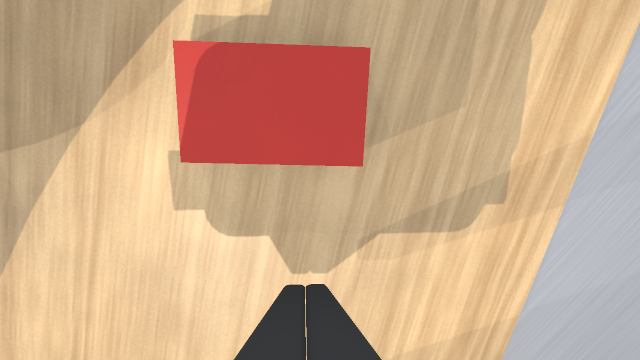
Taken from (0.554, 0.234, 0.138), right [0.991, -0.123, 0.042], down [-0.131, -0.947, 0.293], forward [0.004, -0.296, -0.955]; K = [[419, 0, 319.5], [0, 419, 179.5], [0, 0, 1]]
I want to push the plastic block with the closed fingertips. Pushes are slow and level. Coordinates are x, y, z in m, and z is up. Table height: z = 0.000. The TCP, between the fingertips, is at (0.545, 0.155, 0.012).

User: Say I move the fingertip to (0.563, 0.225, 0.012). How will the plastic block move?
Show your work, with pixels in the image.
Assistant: The push goes from (305, 293) to (332, 76).
In the image, it goes mostly up.
The center of mass is at (274, 103).
The push's line passes right of the center of mass.
Pushing up, right of the center of mass, turns it counterclockwise.
Answer: It slides, and turns counterclockwise by about 40° (seen from above).
